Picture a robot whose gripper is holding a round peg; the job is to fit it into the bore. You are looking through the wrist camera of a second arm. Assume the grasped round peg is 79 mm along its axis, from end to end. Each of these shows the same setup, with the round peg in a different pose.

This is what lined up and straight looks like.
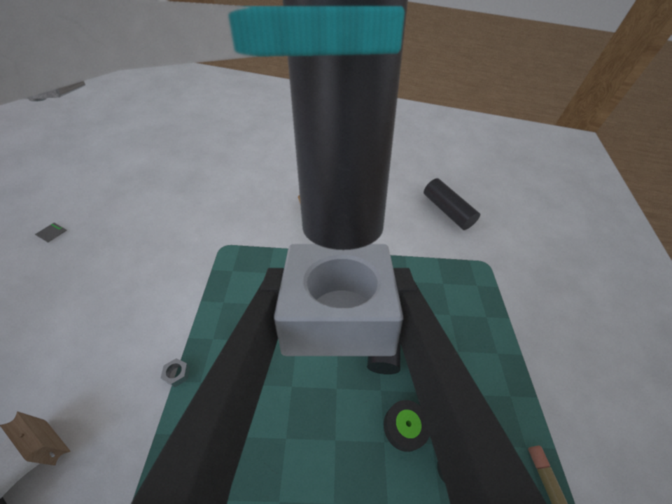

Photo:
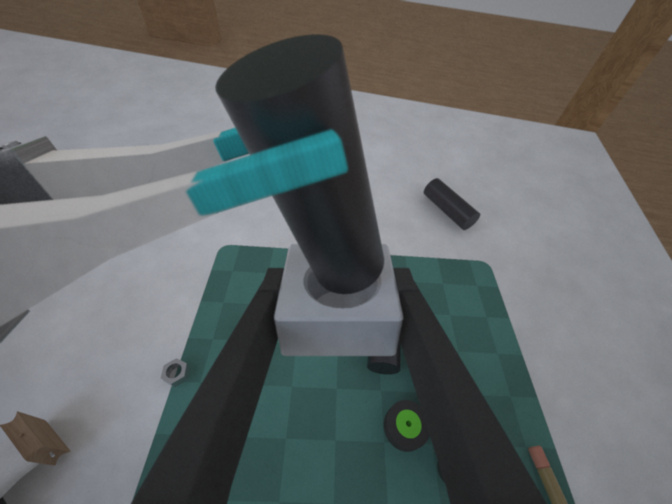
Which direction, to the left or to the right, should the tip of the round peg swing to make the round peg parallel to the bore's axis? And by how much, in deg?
Left, 13 deg
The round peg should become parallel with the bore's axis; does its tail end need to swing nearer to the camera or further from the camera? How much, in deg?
Further, 15 deg
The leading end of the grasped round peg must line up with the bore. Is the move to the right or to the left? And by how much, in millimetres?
Left, 2.5 mm
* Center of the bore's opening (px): (342, 278)
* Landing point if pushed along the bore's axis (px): (348, 274)
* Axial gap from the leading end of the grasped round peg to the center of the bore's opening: 6.3 mm

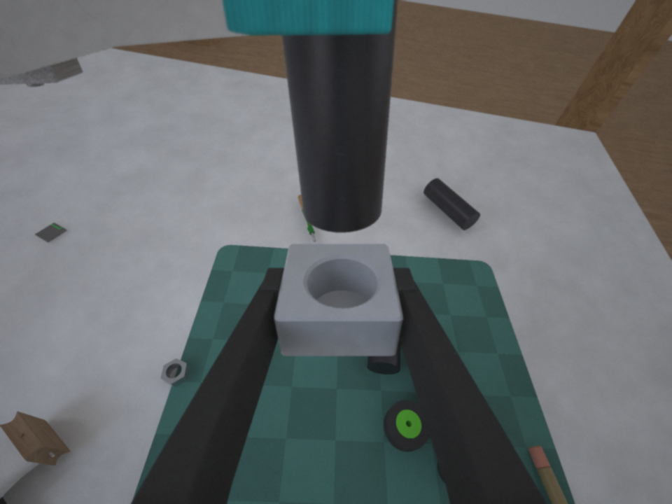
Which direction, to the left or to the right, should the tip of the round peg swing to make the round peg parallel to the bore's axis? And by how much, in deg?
Left, 1 deg
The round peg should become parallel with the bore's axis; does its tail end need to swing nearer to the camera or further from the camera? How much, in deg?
Further, 3 deg
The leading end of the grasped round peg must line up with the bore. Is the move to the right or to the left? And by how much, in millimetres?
Right, 0.3 mm
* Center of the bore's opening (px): (342, 278)
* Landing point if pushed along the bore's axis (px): (341, 268)
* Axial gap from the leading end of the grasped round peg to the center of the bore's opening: 30.1 mm

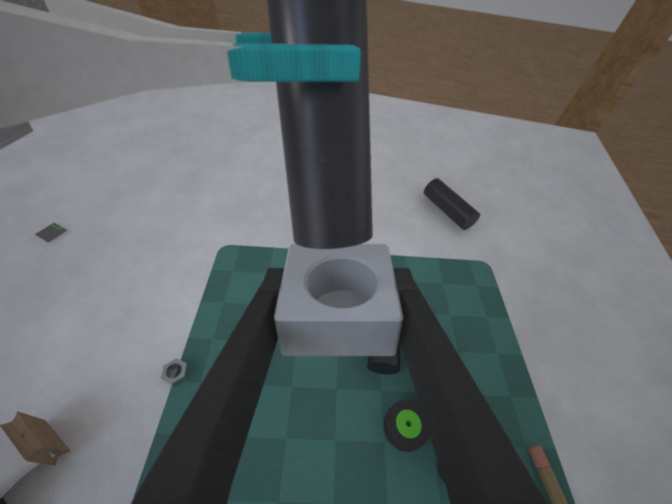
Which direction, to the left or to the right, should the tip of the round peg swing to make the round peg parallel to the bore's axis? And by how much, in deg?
Left, 3 deg
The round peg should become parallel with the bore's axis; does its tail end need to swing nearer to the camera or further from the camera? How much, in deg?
Nearer, 19 deg
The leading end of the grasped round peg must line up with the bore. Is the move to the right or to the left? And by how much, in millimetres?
Right, 3.6 mm
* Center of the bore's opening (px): (342, 278)
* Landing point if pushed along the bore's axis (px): (333, 280)
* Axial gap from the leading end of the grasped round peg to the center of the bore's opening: 22.5 mm

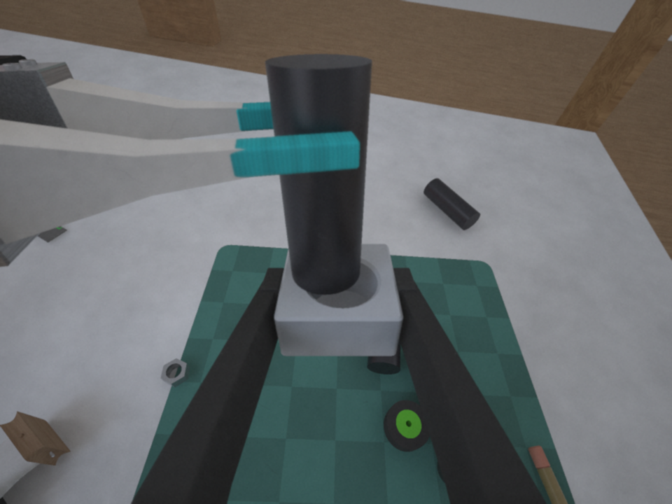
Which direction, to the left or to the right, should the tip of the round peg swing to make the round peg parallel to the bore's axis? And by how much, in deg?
0 deg
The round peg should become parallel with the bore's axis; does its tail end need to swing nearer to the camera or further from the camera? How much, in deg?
0 deg
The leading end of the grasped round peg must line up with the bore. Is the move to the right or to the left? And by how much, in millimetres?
Right, 7.0 mm
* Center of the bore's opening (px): (342, 278)
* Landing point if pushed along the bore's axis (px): (326, 270)
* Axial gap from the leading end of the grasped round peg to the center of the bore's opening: 0.2 mm

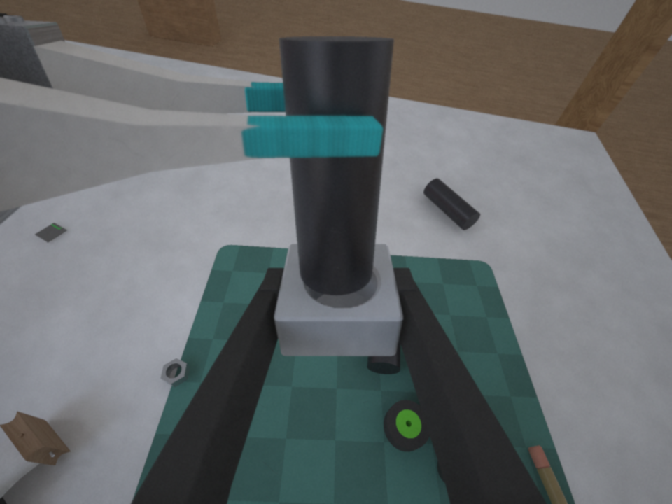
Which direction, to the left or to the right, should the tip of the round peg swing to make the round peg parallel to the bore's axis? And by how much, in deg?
0 deg
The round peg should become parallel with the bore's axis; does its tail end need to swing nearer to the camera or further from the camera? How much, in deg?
Nearer, 2 deg
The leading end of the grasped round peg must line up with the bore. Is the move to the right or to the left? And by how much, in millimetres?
Right, 2.5 mm
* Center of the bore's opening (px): (342, 278)
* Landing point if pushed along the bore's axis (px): (336, 279)
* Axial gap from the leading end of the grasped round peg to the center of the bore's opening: 5.5 mm

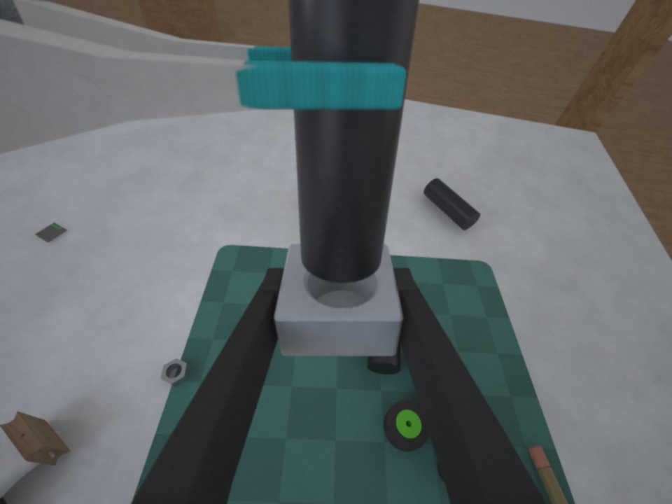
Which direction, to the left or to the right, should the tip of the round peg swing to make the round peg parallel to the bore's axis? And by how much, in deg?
Right, 2 deg
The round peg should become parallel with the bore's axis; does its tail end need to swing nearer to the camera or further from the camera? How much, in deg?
Nearer, 2 deg
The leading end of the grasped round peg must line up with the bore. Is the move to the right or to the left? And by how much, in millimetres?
Right, 0.5 mm
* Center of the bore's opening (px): (342, 278)
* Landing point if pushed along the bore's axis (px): (340, 289)
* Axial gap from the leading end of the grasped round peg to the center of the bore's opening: 17.5 mm

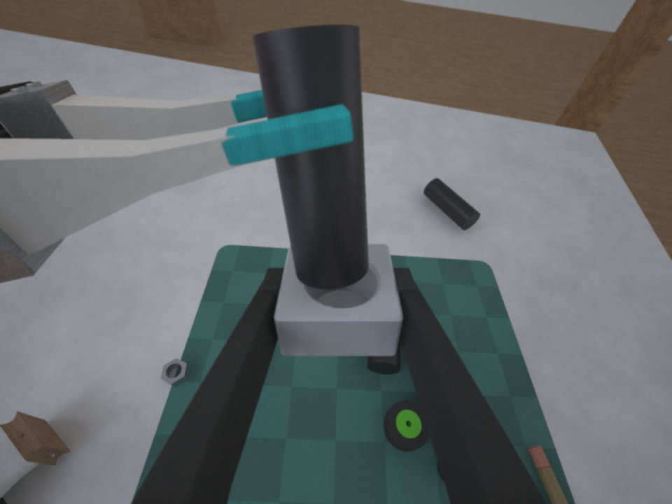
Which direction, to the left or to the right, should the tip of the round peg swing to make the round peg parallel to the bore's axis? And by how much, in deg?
Left, 5 deg
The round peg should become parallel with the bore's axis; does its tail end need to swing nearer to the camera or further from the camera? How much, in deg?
Nearer, 8 deg
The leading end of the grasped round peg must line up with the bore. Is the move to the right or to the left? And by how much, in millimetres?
Right, 4.2 mm
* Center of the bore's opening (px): (342, 278)
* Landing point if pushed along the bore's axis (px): (332, 280)
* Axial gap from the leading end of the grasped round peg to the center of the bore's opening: 7.2 mm
